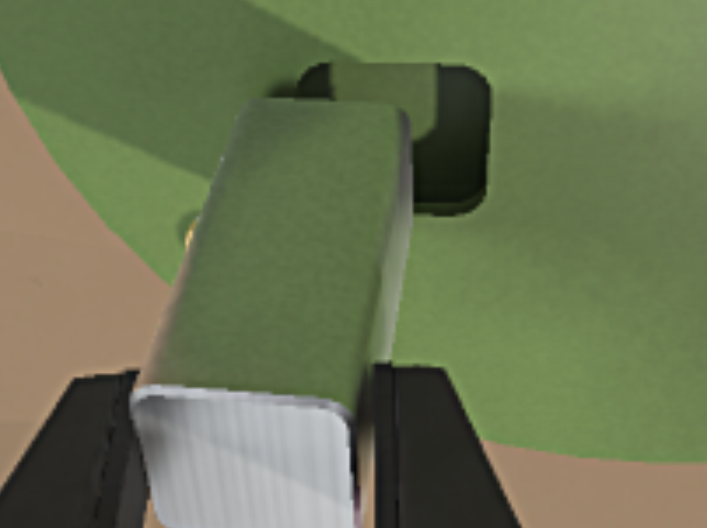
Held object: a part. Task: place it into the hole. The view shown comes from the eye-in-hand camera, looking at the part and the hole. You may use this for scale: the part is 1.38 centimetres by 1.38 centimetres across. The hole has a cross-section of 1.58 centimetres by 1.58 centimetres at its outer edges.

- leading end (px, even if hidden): (328, 167)
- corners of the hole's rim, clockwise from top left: (294, 61), (493, 64), (485, 217), (303, 212)
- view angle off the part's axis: 39°
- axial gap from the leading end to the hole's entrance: 2.8 mm
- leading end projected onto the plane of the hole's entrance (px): (331, 146)
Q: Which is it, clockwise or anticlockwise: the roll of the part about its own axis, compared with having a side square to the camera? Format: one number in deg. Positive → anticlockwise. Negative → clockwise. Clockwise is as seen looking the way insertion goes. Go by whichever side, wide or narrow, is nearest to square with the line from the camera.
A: 15
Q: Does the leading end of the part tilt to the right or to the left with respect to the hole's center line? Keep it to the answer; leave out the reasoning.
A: right
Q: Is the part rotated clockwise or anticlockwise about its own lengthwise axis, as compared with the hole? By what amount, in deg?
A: anticlockwise, 1°
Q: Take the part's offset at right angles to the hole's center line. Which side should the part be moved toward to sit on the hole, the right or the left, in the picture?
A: right
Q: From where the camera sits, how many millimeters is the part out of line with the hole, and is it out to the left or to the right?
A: 5.2 mm, to the left
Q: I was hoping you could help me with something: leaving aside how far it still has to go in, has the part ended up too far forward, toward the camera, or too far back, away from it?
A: back
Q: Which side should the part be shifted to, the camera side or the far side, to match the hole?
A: The camera side, 1.1 mm.
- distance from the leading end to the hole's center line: 5.3 mm
